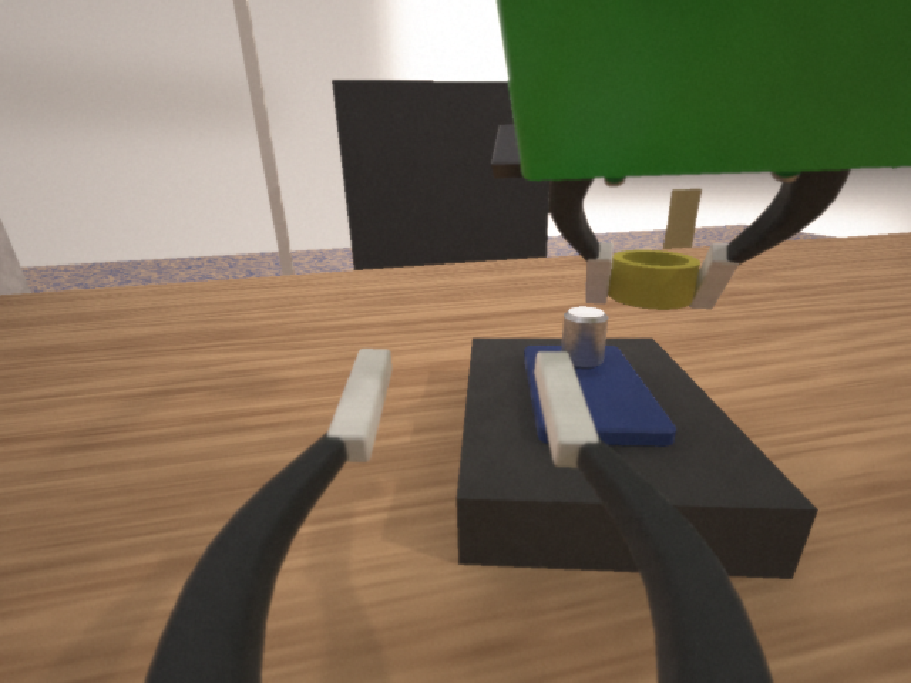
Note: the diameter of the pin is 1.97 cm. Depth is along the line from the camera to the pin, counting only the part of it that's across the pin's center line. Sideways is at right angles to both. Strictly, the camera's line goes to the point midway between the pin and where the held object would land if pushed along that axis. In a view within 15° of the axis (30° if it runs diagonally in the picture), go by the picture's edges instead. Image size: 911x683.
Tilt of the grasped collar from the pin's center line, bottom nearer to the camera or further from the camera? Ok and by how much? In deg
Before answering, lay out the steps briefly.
If it were straight, the grasped collar would be seen about 75° from end-on
It's seen about 73° from end-on
Its tail end leans 75 - 73 = 2° nearer to the camera, so its bottom points further from the camera
Answer: 2° further
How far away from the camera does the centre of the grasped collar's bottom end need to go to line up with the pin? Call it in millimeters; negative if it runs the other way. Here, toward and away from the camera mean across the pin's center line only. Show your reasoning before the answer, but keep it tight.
Bottom at [648, 297], pin at [586, 312]
Gap along the axis ≈ 14.1 mm
Pushed straight on, it lands at [643, 331]
Its miss has a component of 14.1 px nearer to the camera
Scale that way ≈ 0.75 px/mm
Offset = 14.1 / 0.75 = 18.8 mm
Answer: 18.8
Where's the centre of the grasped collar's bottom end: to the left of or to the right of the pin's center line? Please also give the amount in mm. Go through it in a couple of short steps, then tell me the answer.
Bottom at [648, 297], pin at [586, 312]
Gap along the axis ≈ 14.1 mm
Pushed straight on, it lands at [643, 331]
Its miss has a component of 58.7 px to the right
Scale that way ≈ 2.49 px/mm
Offset = 58.7 / 2.49 = 23.6 mm
Answer: 23.6 mm right
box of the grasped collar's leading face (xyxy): [607, 285, 691, 310]
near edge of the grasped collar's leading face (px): [649, 309]
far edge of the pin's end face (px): [587, 307]
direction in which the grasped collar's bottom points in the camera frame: [0.01, 0.91, 0.41]
